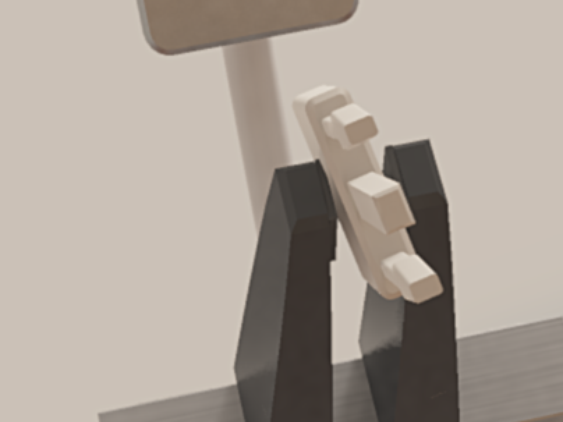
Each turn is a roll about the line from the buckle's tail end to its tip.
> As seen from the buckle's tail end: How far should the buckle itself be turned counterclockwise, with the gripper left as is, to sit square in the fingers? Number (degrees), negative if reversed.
12
